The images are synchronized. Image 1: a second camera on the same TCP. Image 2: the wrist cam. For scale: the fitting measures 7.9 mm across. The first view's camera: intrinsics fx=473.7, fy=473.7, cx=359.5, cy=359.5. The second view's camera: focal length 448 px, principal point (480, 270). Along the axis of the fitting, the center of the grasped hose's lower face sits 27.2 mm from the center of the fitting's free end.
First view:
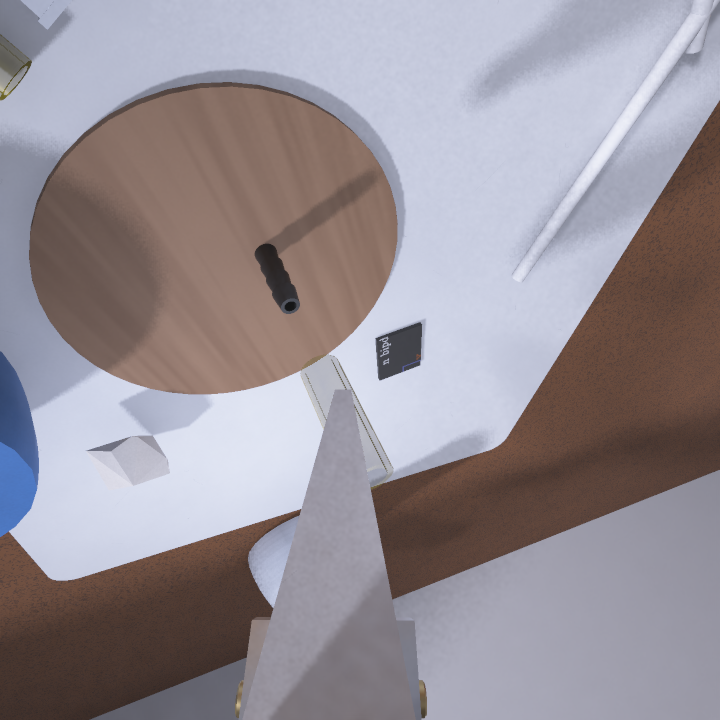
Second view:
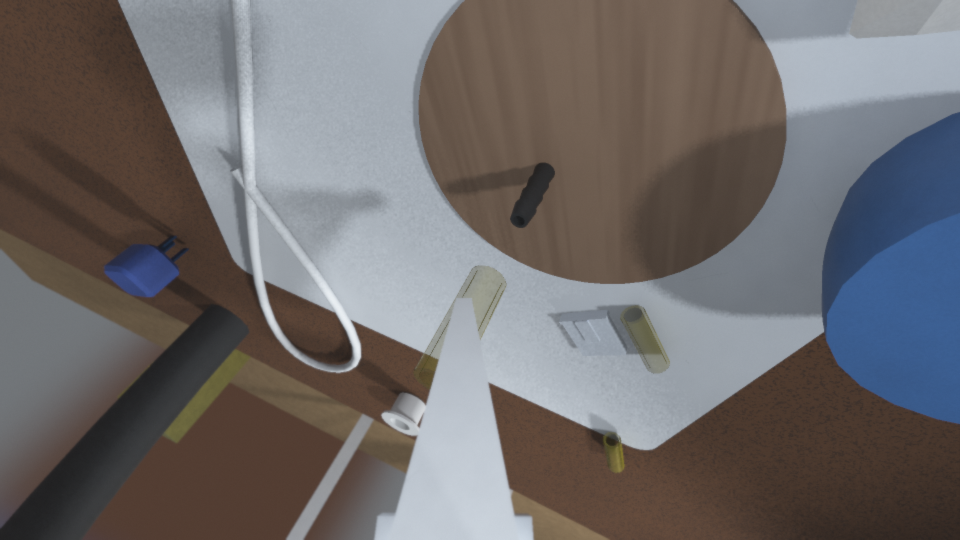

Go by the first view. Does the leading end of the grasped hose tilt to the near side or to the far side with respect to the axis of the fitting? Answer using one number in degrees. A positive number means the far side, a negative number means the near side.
0
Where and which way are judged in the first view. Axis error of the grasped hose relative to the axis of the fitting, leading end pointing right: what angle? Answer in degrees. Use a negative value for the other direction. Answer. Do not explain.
0
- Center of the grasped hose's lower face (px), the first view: (319, 368)
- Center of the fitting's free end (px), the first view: (290, 306)
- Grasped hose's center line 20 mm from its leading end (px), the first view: (346, 425)
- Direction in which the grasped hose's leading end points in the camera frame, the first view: [-0.38, -0.70, 0.61]
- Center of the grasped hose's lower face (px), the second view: (488, 278)
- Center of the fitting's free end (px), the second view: (518, 220)
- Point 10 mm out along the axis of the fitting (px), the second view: (508, 240)
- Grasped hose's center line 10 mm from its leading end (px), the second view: (475, 303)
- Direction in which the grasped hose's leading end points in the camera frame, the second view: [0.38, -0.69, 0.62]
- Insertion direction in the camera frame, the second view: [0.38, -0.69, 0.62]
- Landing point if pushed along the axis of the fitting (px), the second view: (518, 220)
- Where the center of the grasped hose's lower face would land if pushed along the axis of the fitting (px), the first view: (290, 306)
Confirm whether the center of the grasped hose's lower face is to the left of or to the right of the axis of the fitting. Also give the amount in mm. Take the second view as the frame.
0 mm
